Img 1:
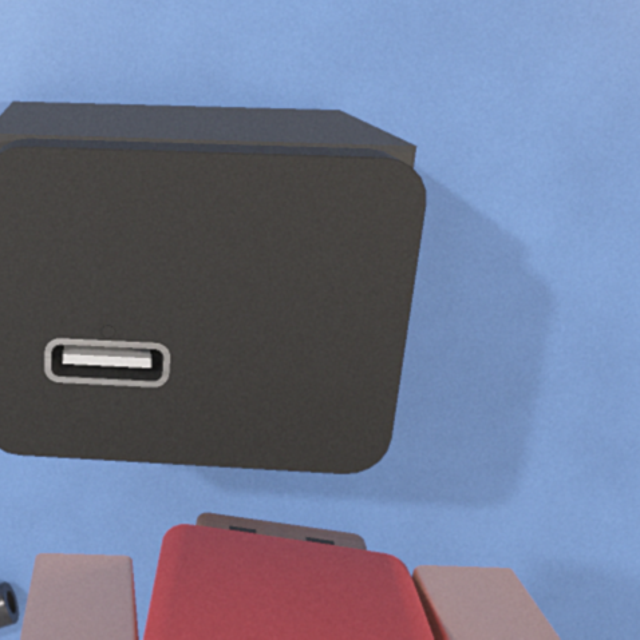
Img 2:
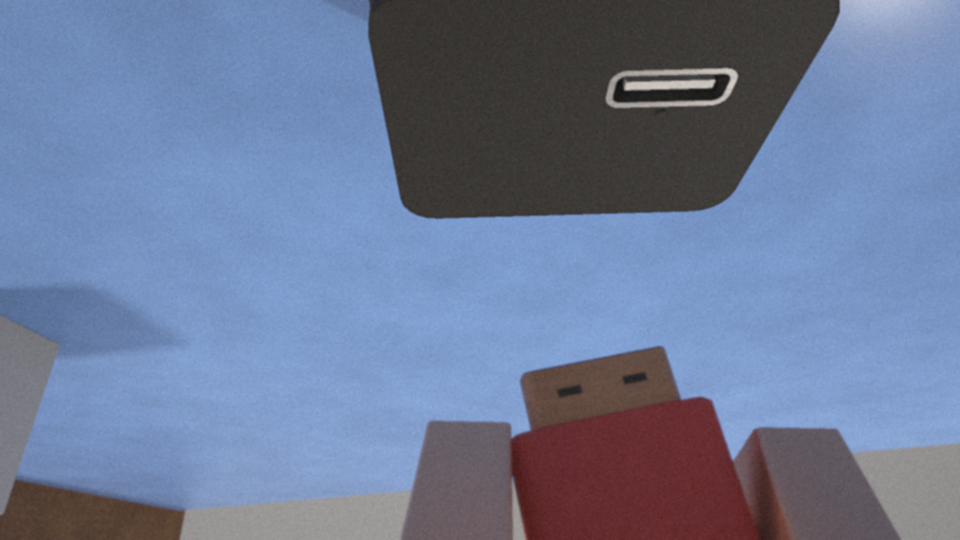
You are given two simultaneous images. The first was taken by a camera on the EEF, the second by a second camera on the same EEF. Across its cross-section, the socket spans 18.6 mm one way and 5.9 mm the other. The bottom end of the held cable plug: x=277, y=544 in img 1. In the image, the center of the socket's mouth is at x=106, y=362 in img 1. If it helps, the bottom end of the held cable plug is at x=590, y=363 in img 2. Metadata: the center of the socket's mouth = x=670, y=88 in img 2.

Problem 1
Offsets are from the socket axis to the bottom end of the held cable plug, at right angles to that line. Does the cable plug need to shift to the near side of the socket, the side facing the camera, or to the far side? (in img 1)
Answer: near
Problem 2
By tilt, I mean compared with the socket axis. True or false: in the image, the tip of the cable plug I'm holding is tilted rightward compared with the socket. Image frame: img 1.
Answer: True
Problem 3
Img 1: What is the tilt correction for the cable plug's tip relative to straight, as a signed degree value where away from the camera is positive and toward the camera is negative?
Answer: -9°
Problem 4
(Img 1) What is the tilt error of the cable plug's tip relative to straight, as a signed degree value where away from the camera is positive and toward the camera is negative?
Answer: +9°
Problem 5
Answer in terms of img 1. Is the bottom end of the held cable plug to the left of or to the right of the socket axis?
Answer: Right
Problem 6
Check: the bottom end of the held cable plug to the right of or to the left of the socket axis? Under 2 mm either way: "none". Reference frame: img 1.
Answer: Right
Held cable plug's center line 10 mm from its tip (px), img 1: x=281, y=592
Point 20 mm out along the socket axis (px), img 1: x=107, y=419
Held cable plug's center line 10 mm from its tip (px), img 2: x=613, y=444
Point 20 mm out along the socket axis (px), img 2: x=696, y=186
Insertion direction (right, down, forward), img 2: [-0.03, -0.87, 0.49]
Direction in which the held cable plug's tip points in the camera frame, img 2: [-0.19, -0.91, 0.37]
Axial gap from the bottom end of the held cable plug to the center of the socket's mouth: 47 mm
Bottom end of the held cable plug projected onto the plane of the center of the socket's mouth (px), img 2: x=555, y=90
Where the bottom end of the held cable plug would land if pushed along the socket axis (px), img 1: x=222, y=369
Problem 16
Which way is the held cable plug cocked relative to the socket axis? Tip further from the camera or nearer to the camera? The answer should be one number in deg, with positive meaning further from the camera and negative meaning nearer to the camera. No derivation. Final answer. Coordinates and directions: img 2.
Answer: -10
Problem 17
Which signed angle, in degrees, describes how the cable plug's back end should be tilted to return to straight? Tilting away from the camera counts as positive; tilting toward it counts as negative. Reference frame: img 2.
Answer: -10°
